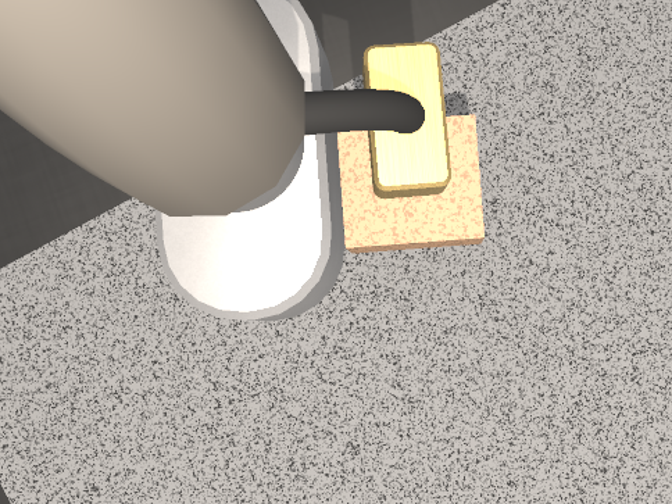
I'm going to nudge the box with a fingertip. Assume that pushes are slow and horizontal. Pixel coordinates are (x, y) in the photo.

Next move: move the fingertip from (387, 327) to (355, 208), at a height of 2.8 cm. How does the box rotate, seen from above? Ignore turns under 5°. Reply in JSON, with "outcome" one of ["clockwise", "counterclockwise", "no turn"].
{"outcome": "clockwise"}
